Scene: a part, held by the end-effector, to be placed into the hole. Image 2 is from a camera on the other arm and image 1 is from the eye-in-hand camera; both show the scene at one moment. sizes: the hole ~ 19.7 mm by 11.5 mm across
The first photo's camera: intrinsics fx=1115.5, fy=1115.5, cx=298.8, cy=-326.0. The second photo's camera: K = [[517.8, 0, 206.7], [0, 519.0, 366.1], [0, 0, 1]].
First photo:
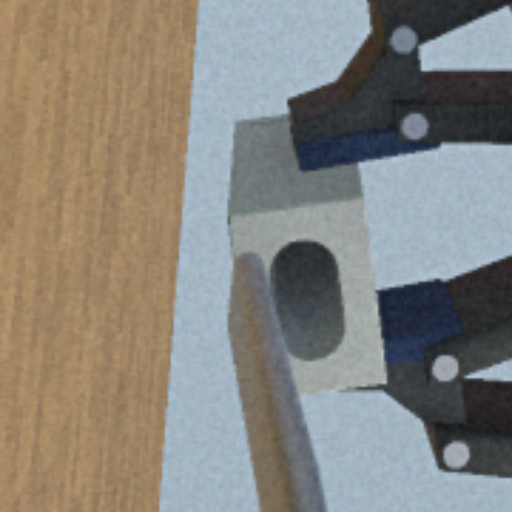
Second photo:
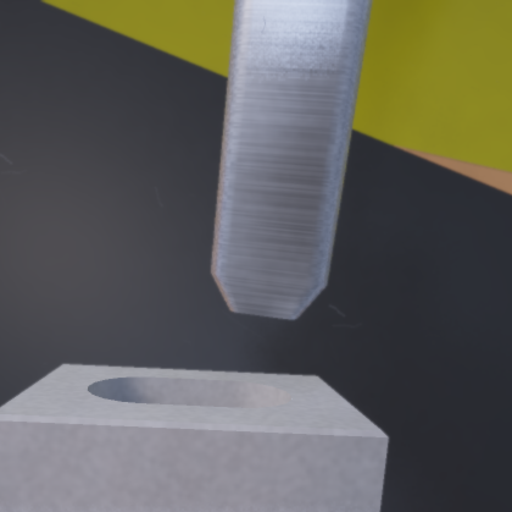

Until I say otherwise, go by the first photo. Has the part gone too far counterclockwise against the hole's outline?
No
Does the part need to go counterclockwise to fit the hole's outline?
Yes
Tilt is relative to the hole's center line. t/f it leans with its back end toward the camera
true
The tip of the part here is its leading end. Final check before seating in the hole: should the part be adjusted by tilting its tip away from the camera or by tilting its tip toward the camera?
It should be adjusted by tilting its tip 3° toward the camera.
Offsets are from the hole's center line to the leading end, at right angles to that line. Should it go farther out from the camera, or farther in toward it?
Farther out from the camera, 6.7 mm.
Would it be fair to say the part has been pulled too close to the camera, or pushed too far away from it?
pulled
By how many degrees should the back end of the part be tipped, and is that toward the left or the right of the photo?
8°, toward the left.
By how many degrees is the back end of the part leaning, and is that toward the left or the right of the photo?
8°, toward the right.
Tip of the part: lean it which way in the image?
Right
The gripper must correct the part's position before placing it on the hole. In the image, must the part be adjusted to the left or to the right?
To the right
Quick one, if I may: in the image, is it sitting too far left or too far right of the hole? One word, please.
left
